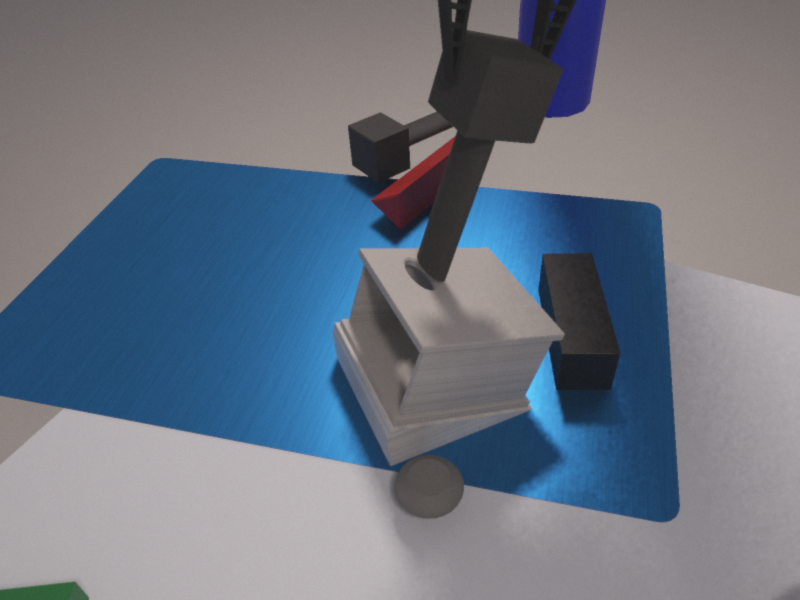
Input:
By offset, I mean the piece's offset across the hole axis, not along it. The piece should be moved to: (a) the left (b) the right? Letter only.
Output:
a

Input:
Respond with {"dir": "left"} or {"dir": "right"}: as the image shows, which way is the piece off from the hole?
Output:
{"dir": "right"}

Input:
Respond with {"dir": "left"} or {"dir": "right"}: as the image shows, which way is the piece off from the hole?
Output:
{"dir": "right"}

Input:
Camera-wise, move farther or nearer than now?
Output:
Nearer
